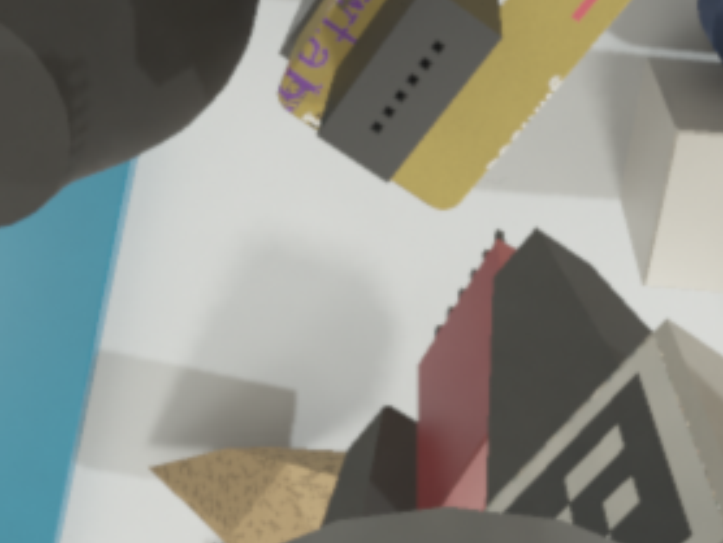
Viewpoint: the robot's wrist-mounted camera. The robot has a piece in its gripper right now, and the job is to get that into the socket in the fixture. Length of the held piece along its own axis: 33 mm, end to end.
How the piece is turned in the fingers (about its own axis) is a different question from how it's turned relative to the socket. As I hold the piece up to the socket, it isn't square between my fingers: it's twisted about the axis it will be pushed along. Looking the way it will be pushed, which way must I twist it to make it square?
Clockwise
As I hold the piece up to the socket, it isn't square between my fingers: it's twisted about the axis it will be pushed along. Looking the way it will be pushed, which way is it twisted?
Counterclockwise
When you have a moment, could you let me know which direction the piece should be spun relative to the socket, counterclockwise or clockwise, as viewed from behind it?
Clockwise
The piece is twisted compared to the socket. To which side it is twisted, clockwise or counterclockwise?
Counterclockwise
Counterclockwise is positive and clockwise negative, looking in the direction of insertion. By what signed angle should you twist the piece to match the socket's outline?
-7.8°
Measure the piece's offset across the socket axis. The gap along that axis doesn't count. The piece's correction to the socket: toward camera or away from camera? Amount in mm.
Toward camera, 10 mm.
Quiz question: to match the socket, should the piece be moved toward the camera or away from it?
Toward it
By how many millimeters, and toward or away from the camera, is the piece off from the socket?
10 mm away from the camera.
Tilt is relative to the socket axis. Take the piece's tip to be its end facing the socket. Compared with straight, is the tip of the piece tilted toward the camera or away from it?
The tip is tilted 3.4° away from the camera.
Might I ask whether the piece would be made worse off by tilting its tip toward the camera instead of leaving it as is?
No
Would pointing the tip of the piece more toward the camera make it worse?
No
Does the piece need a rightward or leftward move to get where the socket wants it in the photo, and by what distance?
Leftward, 8 mm
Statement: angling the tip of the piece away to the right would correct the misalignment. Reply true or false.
true
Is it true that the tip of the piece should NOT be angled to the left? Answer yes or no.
yes
